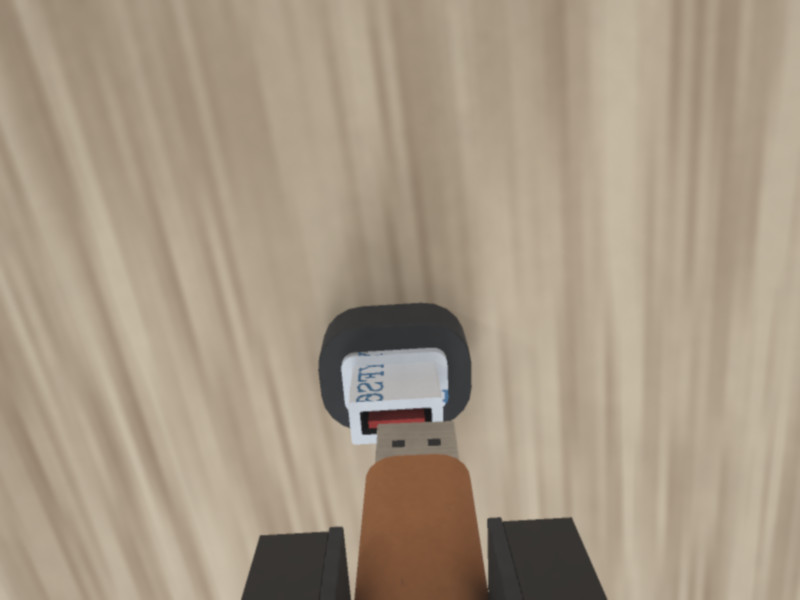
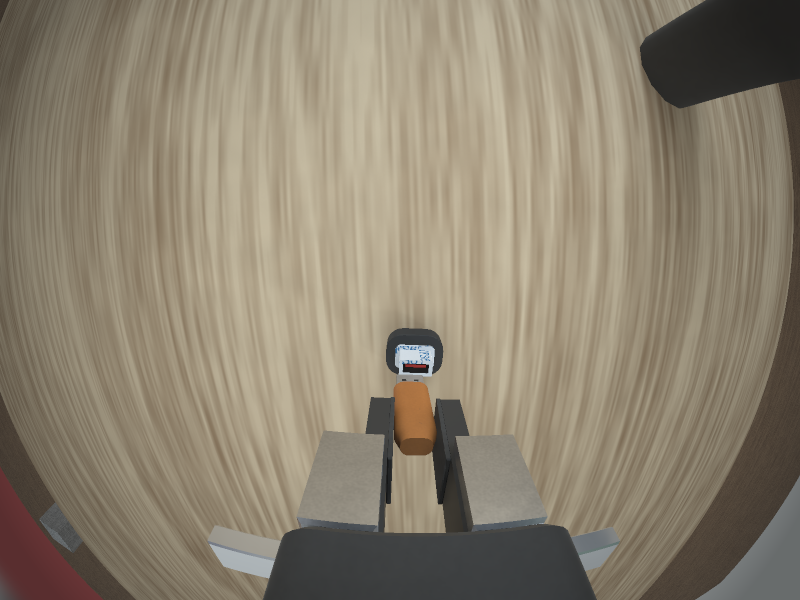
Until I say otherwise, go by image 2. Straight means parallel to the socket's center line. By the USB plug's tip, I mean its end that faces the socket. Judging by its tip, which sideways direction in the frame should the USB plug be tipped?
Right
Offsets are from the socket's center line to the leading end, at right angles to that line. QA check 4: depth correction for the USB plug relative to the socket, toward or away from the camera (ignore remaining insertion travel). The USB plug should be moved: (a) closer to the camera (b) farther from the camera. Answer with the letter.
a
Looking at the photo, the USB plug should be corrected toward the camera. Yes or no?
Yes
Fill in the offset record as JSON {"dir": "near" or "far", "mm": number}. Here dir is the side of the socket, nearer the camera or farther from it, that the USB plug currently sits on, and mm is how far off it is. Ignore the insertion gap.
{"dir": "far", "mm": 2}
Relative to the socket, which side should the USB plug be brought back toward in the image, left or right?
Right
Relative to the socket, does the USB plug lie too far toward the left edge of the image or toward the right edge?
It lies too far toward the left edge.
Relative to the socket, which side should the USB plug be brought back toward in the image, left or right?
Right
